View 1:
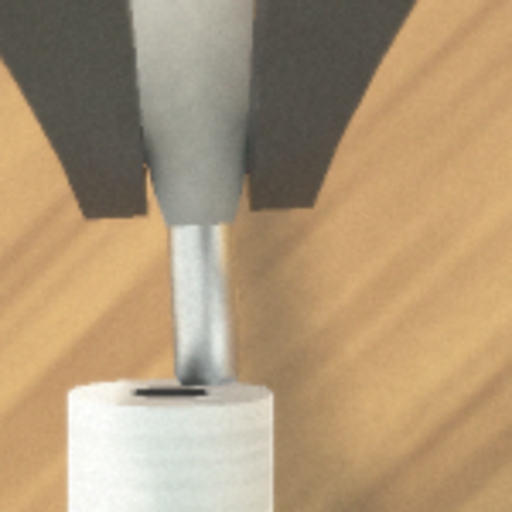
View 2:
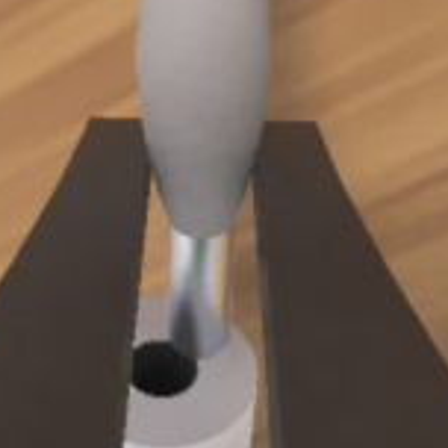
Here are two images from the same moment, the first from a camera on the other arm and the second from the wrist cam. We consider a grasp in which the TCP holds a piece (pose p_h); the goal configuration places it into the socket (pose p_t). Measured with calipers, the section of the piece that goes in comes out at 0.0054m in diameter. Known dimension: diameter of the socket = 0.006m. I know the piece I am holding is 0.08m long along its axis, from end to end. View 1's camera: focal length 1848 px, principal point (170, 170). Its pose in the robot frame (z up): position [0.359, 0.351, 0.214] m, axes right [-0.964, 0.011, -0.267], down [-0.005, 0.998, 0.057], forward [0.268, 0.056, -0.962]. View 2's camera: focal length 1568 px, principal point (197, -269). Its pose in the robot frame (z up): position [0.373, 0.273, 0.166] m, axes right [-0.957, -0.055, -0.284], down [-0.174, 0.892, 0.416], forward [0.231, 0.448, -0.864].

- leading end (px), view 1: (208, 383)
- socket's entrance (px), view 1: (170, 392)
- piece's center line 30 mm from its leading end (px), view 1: (188, 0)
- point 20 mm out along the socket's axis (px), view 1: (170, 130)
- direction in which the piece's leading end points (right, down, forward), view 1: [0.05, 1.00, -0.03]
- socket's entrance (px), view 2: (161, 368)
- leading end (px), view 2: (199, 338)
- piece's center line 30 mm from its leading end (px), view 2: (204, 25)
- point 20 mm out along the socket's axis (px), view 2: (176, 171)
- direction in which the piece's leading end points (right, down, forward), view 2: [-0.01, 0.93, 0.37]
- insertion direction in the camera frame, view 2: [-0.07, 0.91, 0.41]
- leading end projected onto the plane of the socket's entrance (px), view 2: (198, 341)
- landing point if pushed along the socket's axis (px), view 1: (208, 387)
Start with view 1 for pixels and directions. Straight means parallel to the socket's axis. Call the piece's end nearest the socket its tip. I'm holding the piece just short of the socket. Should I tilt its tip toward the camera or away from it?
Away from the camera.
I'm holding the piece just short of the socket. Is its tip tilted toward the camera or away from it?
Toward the camera.
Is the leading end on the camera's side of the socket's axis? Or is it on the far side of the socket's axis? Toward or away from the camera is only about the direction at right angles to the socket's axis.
far side
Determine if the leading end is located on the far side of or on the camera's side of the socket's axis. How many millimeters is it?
far side, 3 mm
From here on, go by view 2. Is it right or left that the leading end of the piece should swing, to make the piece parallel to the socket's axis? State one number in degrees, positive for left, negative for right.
3
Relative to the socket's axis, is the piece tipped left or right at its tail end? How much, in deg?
left, 3 deg
